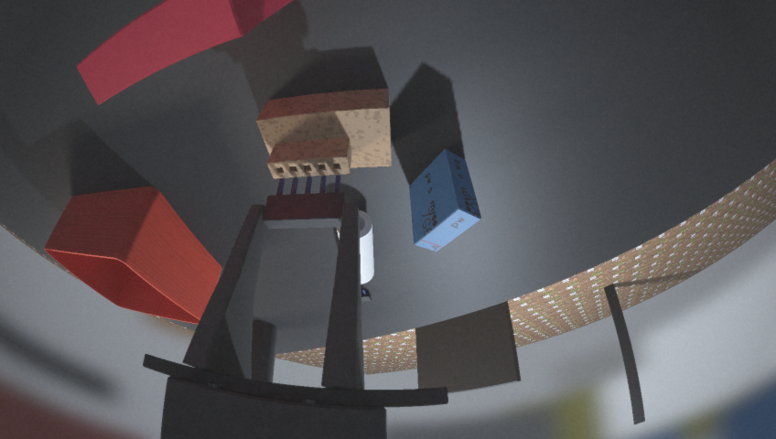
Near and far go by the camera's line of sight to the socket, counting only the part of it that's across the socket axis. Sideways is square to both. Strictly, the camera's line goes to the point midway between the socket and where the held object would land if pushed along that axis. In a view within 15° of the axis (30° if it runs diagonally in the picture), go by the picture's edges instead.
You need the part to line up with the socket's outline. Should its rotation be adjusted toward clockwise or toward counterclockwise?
It should be adjusted toward counterclockwise.
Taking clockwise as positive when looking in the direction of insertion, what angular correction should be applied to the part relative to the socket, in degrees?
-3°
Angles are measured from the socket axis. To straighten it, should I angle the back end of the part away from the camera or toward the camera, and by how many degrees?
Toward the camera, 6 degrees
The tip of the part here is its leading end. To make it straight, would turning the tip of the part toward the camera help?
No
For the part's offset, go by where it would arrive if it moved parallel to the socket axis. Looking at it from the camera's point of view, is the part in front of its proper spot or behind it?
behind
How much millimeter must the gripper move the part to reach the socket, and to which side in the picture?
2.5 mm to the left
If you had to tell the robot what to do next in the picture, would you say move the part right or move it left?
I'd say move it left.
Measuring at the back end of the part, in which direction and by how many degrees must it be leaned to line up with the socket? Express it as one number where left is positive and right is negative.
+4°
